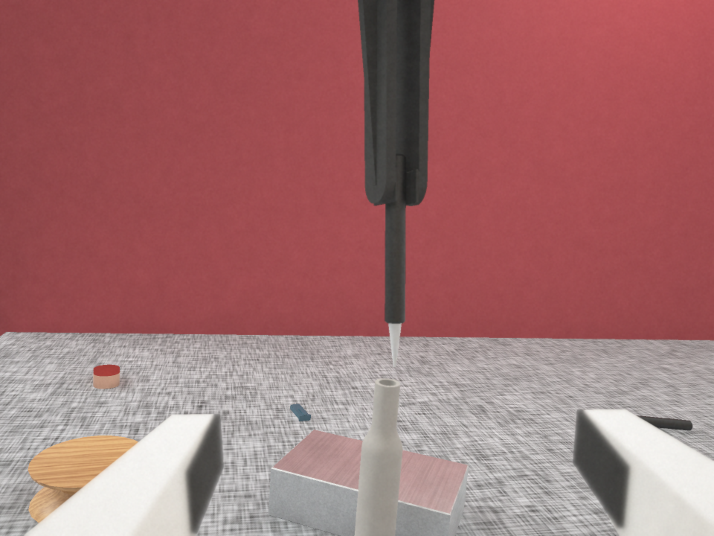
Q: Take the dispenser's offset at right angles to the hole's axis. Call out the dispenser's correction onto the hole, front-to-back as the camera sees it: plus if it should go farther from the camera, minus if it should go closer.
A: +6.4 mm
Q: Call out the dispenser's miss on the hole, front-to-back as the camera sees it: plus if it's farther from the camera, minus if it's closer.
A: -6.4 mm
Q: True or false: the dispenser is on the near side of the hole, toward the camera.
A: True
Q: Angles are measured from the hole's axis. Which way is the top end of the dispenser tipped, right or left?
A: It's tipped left.
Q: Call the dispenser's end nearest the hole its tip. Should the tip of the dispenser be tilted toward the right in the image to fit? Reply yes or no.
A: no
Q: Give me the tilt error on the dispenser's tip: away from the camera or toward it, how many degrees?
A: Toward the camera, 8°
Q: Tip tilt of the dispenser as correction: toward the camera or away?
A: As correction, the tip should be tilted 8° away from the camera.
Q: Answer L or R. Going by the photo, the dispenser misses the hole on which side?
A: R
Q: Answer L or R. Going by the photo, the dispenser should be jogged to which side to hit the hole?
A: L
